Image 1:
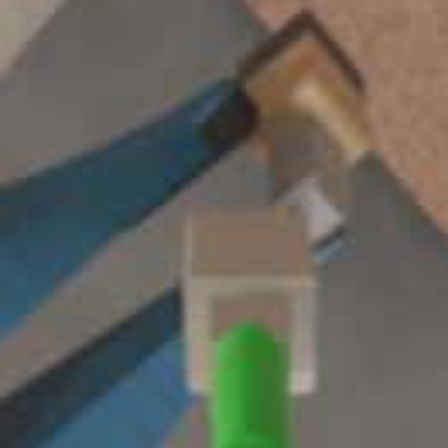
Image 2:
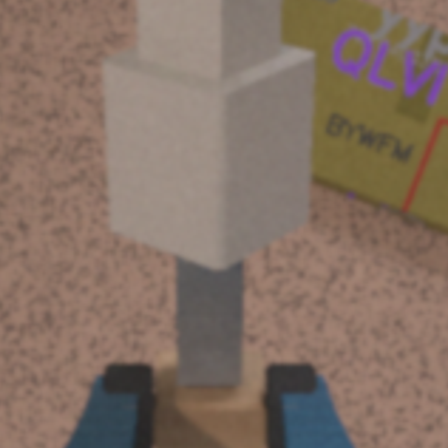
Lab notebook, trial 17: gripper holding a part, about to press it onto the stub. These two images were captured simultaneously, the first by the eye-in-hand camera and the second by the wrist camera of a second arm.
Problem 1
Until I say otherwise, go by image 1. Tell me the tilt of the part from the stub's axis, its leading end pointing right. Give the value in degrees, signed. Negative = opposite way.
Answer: 0
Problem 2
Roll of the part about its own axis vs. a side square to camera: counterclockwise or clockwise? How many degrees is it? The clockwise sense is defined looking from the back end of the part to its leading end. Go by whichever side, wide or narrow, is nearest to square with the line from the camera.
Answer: 0°
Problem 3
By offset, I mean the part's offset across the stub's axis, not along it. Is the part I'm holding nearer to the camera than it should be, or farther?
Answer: It's farther than it should be.
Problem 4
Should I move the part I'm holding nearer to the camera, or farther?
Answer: I should move it nearer.
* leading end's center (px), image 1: (249, 268)
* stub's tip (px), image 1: (311, 216)
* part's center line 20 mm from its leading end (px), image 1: (250, 345)
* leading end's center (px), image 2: (209, 226)
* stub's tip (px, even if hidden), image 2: (209, 196)
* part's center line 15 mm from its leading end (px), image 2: (209, 85)
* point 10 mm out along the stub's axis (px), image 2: (209, 108)
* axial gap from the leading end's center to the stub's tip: 1.1 mm
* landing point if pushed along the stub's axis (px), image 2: (209, 236)
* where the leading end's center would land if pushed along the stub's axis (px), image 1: (249, 264)
